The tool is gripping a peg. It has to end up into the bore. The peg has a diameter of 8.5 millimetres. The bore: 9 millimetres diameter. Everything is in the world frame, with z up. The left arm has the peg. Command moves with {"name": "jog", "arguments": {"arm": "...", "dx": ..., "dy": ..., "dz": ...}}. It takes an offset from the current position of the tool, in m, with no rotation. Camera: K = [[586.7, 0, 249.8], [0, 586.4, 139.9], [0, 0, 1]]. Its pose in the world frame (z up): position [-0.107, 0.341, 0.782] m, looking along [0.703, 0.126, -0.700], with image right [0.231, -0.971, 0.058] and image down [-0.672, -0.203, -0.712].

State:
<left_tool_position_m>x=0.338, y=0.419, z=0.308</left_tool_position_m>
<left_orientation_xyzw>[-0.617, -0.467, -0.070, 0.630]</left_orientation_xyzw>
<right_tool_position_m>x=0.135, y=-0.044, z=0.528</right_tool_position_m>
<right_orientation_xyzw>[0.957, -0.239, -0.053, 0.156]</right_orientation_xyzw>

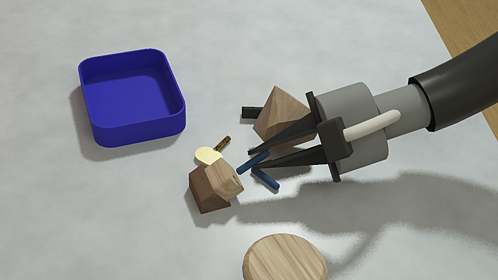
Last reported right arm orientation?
[0.957, -0.239, -0.053, 0.156]

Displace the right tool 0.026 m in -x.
{"name": "jog", "arguments": {"arm": "right", "dx": -0.026, "dy": 0.000, "dz": 0.000}}
